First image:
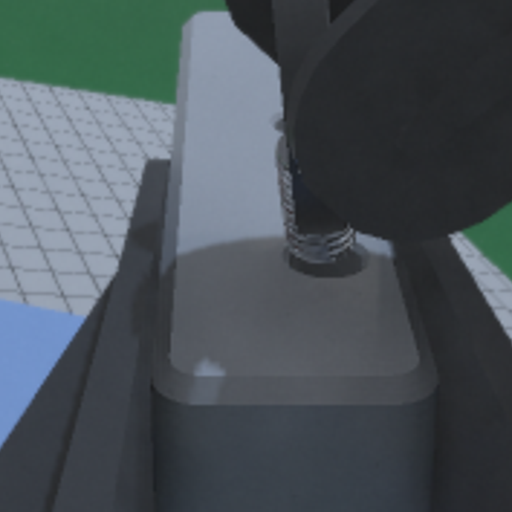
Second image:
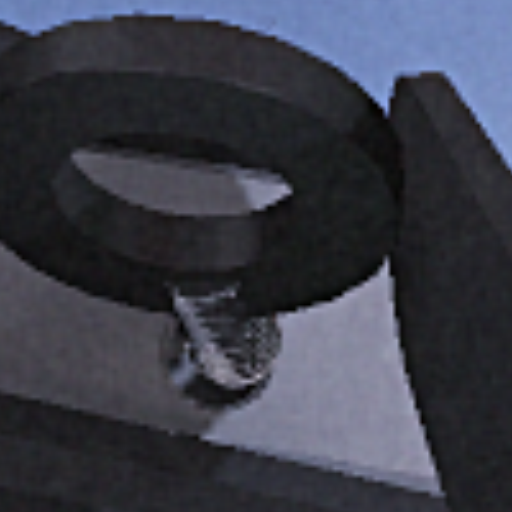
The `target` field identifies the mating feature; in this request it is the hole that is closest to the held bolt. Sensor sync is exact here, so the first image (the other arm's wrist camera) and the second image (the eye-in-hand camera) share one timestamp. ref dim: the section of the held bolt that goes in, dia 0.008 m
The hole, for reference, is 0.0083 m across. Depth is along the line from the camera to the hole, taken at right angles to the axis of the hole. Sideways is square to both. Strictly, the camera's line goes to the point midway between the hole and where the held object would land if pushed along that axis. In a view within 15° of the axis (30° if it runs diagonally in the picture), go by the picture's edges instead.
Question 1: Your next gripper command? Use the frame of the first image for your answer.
Swing the held bolt's back end 5° right and 18° farther from the camera, pivoting on its tip. Move the held bolt 1 mm right and 1 mm closer to the camera. Then slide it straight in.
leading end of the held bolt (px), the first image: (320, 239)
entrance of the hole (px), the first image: (326, 255)
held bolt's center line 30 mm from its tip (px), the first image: (300, 21)
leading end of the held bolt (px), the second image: (236, 346)
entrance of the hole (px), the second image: (216, 354)
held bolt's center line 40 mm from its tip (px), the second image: (139, 55)
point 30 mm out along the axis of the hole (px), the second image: (266, 198)
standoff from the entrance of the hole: 1 mm
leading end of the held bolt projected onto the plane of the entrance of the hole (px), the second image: (234, 351)
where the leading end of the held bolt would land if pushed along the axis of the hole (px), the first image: (320, 249)
